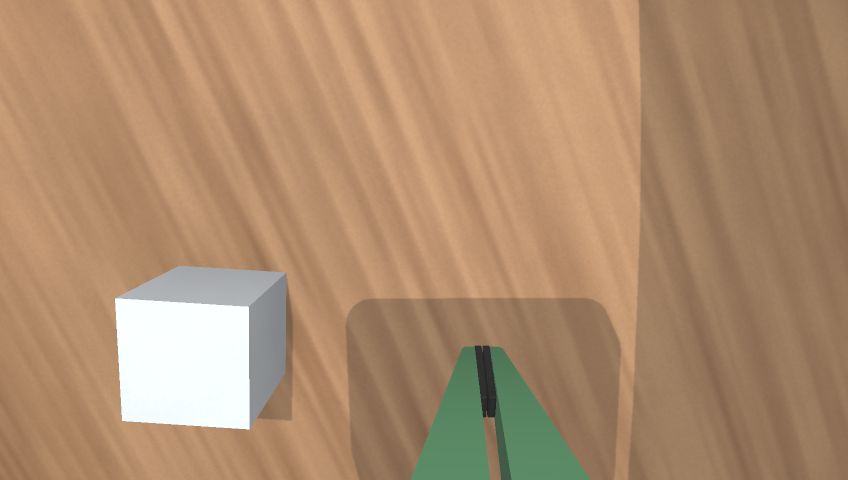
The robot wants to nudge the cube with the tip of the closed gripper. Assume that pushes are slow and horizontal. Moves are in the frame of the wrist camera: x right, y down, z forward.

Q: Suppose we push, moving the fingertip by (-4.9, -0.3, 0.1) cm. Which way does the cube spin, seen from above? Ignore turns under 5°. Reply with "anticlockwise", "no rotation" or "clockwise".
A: no rotation
